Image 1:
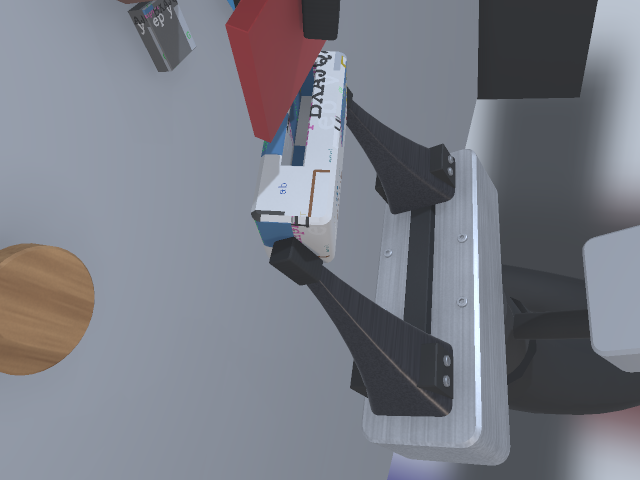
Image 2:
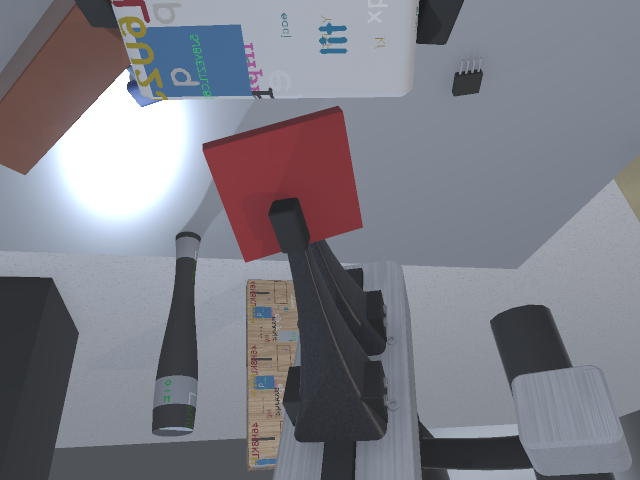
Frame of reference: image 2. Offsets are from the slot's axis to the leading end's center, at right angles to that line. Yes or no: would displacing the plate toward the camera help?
No
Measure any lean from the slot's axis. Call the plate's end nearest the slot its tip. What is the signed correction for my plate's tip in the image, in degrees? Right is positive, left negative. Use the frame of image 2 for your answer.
7°
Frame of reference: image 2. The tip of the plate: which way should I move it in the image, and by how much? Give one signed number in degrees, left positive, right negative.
-7°
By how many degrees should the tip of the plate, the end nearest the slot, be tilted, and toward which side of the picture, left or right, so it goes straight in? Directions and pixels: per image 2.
7° to the right
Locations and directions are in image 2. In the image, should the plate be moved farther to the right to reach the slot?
No
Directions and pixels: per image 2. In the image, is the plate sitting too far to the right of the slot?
Yes
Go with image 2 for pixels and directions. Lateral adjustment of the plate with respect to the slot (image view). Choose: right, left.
Left
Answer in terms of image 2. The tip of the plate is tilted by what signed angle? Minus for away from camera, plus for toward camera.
-6°
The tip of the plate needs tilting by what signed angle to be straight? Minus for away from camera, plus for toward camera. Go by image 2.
+6°
